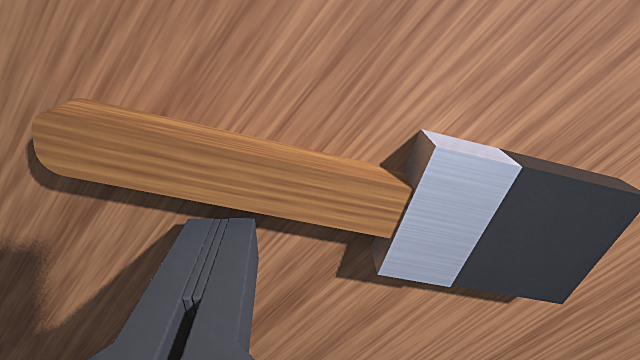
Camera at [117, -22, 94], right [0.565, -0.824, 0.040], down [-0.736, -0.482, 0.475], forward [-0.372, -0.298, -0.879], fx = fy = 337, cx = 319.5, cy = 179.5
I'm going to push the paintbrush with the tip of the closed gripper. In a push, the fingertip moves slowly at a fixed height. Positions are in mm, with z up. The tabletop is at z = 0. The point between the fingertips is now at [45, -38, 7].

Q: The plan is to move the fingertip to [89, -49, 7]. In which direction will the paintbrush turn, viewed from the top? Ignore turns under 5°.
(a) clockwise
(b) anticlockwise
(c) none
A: a
